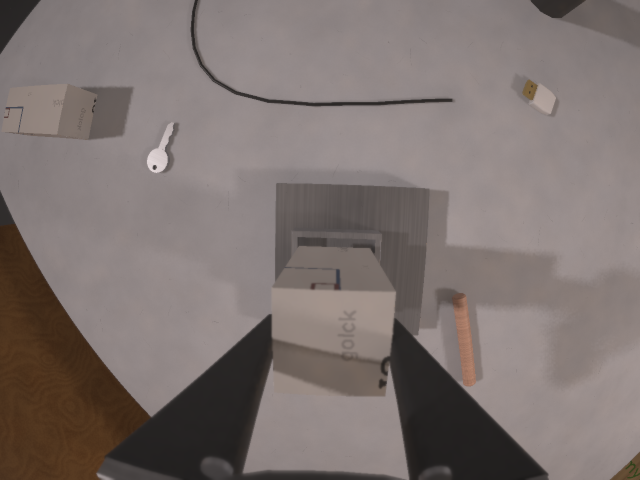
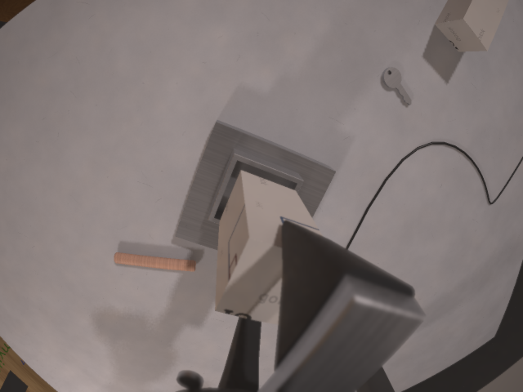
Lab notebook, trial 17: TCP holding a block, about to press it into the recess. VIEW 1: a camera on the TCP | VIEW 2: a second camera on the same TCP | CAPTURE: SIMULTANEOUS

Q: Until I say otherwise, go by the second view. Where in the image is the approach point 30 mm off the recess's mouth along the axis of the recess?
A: [259, 219]

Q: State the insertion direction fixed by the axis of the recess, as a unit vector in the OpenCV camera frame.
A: [-0.12, -0.36, 0.93]

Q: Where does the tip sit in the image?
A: [257, 206]

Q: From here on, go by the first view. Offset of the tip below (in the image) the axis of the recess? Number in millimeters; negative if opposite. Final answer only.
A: 0

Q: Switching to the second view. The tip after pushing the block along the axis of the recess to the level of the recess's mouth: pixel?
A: [255, 199]

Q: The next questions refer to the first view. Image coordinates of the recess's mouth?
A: [335, 276]

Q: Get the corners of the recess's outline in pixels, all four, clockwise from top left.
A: [297, 236], [375, 239], [371, 313], [296, 310]

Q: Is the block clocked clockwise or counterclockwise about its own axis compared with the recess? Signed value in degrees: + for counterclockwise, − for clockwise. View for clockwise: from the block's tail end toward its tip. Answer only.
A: 0

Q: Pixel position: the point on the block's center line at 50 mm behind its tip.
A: [332, 311]

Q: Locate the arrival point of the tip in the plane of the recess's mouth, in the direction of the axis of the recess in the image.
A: [333, 276]

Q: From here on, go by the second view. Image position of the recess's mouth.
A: [255, 200]

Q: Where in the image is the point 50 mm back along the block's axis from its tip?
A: [266, 246]

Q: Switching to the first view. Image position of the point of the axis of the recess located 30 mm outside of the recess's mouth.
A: [334, 290]

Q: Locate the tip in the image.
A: [333, 281]
